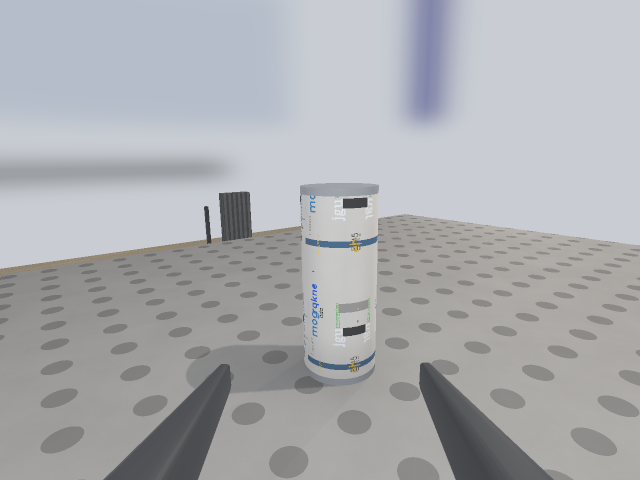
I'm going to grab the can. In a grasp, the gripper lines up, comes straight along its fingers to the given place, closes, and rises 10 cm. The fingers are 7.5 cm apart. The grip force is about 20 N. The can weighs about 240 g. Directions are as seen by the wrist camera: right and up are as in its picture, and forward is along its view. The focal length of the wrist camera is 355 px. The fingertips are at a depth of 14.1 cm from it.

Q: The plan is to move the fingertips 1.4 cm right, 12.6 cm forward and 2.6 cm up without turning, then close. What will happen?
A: It's held firmly, and lifts cleanly.
